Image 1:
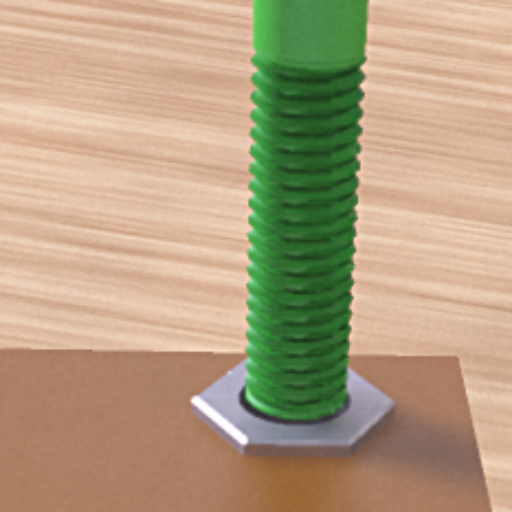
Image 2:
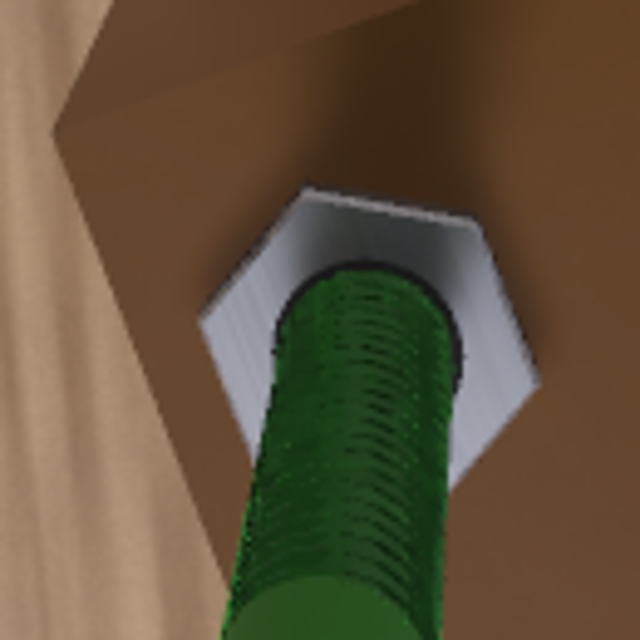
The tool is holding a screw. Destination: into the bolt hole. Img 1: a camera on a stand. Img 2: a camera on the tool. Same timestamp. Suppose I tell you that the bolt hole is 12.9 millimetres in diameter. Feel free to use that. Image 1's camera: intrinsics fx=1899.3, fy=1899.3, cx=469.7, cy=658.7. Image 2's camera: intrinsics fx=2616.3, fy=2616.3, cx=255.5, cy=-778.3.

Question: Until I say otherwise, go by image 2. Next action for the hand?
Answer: It's lined up and straight, so slide it straight in.

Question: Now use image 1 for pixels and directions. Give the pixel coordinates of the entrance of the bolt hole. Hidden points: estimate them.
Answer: (294, 398)

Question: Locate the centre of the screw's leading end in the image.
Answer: (296, 397)

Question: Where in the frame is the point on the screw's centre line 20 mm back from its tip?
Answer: (302, 232)

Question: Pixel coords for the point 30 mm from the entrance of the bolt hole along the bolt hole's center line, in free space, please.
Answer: (299, 144)

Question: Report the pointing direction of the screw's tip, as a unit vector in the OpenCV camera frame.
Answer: [-0.09, 0.82, 0.57]

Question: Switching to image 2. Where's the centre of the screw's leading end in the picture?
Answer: (367, 354)

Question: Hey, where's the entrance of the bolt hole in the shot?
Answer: (367, 354)

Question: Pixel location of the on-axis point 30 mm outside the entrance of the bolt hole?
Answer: (341, 596)

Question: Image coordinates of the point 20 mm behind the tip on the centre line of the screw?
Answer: (348, 500)

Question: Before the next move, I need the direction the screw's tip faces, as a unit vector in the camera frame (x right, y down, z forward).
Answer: [0.10, 0.00, 1.00]

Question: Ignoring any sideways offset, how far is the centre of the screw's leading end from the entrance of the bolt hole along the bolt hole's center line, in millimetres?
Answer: 0.2 mm

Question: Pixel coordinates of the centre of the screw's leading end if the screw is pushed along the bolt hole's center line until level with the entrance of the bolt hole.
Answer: (367, 352)

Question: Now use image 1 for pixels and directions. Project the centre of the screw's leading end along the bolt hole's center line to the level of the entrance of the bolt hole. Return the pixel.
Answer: (296, 398)
